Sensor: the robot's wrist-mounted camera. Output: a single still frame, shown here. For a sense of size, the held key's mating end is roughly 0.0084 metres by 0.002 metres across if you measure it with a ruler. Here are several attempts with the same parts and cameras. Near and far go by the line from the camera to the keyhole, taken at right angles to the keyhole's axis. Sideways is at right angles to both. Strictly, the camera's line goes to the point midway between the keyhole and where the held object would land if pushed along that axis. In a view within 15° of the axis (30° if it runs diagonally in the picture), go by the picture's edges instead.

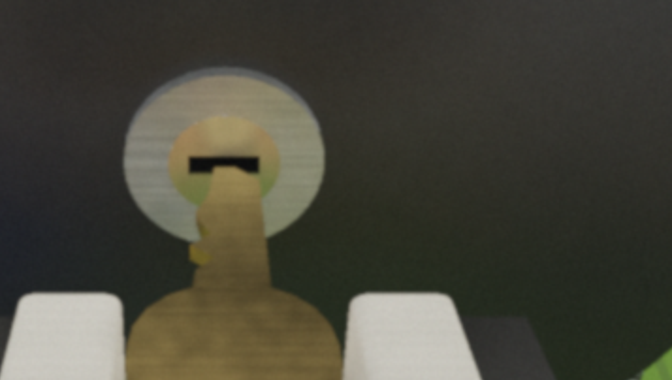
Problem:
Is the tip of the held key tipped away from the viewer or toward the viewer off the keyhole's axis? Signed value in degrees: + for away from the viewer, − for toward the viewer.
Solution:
0
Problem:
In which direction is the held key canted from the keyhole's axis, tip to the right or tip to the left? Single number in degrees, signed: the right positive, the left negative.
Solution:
0
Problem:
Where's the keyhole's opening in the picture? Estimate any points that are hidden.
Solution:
(224, 165)
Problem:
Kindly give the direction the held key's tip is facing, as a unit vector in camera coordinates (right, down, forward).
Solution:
[0.00, -0.46, 0.89]

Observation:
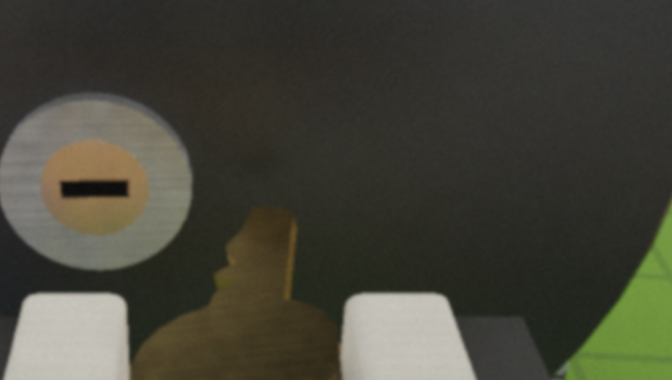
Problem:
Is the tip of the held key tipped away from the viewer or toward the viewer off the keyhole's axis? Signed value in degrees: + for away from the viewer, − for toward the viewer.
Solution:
4
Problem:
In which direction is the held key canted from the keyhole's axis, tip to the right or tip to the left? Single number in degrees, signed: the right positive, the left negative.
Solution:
8
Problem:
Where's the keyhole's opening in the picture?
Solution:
(94, 188)
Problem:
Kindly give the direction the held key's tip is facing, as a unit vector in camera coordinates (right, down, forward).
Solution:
[0.15, -0.32, 0.94]

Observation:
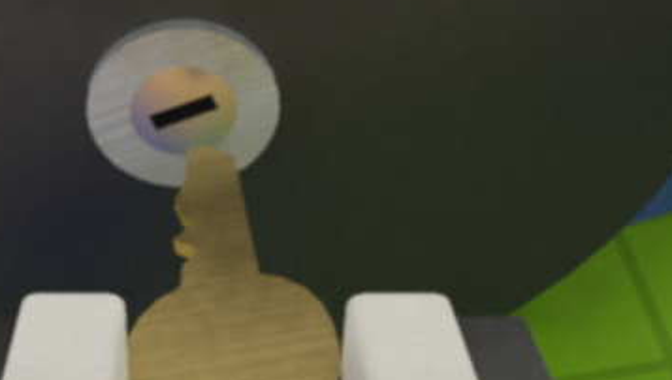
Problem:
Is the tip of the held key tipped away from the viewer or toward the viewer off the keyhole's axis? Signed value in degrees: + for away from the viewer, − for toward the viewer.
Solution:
1
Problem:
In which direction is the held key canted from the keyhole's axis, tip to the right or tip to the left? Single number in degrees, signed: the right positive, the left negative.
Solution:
-3
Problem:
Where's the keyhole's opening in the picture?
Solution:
(183, 112)
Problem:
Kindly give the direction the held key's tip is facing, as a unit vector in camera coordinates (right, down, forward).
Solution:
[-0.10, -0.54, 0.84]

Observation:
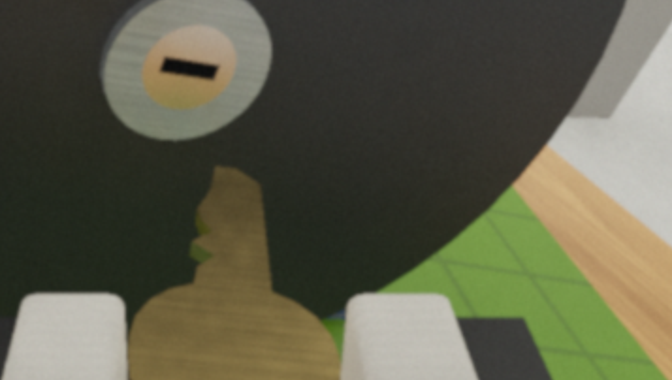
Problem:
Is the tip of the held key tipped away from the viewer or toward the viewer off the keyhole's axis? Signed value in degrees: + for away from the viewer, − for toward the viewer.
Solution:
13
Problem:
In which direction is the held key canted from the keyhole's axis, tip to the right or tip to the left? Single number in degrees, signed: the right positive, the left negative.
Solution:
13
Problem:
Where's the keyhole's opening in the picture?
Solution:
(189, 68)
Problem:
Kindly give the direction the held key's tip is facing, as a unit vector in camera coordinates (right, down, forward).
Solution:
[0.00, -0.46, 0.89]
